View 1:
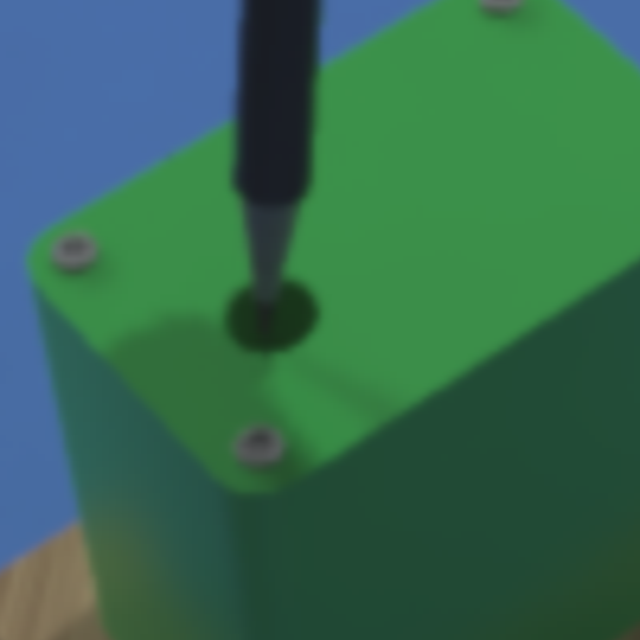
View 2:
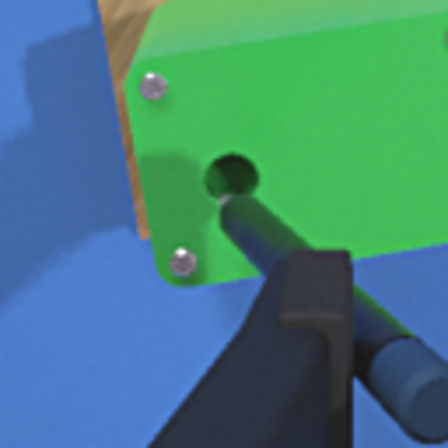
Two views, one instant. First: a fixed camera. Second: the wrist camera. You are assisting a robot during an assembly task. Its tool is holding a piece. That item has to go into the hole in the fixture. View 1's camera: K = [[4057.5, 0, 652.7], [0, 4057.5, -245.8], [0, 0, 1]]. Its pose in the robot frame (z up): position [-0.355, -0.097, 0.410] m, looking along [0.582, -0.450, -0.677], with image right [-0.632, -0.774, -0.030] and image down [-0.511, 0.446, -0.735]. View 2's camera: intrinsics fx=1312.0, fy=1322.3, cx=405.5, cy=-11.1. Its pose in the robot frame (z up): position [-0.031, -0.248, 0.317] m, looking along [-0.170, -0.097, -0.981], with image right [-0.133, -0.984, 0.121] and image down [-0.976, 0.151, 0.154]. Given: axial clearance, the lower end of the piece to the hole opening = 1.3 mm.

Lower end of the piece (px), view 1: [264, 332]
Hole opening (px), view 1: [271, 314]
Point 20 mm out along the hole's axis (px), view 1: [253, 191]
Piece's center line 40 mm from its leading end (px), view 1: [279, 24]
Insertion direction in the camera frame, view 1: [0.03, 0.74, 0.68]
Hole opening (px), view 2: [231, 180]
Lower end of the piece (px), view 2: [220, 196]
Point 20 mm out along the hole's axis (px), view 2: [230, 214]
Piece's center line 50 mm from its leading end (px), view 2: [281, 256]
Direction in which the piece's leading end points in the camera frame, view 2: [-0.32, -0.03, 0.95]
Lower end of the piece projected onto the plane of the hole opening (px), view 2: [220, 194]
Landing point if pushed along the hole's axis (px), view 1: [265, 339]

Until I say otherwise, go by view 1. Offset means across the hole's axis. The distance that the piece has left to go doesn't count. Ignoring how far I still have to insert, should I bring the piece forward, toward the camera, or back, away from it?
I should bring it back.

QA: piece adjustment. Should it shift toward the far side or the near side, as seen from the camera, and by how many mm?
Far side, 3.4 mm

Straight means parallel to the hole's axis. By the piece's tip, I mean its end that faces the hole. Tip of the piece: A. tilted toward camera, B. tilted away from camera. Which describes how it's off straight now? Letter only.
A

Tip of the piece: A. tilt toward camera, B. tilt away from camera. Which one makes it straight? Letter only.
B

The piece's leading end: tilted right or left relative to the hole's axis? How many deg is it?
Left, 9 degrees

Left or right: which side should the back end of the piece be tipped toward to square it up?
Left

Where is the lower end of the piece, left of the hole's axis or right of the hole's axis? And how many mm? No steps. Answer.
Left, 1.0 mm

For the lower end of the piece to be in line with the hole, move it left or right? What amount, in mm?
Right, 1.0 mm

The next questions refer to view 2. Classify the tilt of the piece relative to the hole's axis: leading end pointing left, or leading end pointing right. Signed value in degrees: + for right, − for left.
-12

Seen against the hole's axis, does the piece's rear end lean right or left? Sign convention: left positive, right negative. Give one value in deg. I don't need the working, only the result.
-12

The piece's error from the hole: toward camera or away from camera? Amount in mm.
Away from camera, 2.9 mm.
